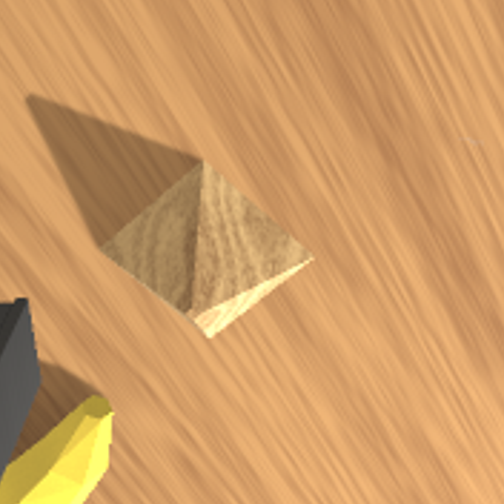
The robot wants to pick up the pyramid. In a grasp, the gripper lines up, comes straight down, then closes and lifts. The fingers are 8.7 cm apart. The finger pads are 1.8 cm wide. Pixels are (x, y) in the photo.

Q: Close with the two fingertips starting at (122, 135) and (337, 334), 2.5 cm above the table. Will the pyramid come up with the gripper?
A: No
